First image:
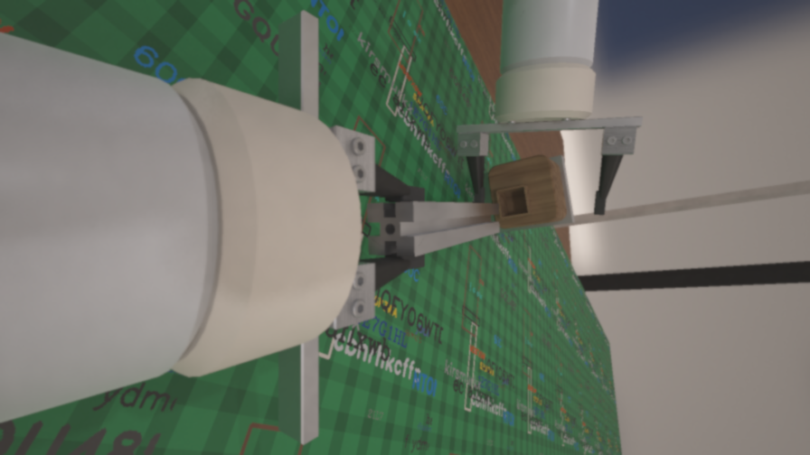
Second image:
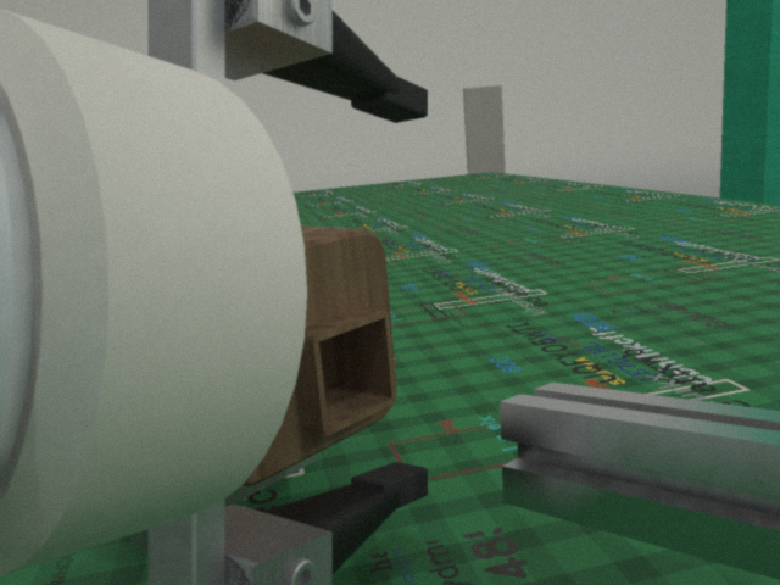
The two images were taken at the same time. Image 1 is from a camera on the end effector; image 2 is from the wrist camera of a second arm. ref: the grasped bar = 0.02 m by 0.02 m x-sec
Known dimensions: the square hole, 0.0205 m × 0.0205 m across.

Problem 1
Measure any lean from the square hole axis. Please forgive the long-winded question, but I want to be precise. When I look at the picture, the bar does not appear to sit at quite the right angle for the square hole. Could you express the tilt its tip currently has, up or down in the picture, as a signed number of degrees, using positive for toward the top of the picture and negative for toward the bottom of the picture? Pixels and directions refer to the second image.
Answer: -5°
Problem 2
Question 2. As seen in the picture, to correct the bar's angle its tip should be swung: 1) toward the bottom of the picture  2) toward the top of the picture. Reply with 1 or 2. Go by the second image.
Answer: 2
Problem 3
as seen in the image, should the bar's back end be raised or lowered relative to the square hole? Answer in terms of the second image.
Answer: it should be lowered.
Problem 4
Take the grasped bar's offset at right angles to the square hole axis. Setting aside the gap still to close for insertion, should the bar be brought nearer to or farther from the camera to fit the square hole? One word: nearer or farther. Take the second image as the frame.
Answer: nearer
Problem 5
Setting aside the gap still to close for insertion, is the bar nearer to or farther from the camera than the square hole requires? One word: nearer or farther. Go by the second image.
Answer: farther
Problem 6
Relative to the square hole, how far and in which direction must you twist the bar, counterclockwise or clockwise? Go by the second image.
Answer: Twist it 8° counterclockwise.
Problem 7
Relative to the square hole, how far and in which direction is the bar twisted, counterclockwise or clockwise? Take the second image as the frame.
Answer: It's twisted 8° clockwise.
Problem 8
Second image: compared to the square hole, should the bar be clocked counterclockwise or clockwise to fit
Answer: counterclockwise
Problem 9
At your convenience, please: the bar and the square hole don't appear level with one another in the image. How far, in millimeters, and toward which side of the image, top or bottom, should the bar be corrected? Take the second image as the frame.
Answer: Toward the top, 3.8 mm
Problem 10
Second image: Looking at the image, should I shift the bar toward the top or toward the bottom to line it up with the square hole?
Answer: Shift it toward the top of the image.
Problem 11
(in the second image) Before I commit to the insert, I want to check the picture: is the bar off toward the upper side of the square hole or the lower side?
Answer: It's off toward the lower side in the picture.
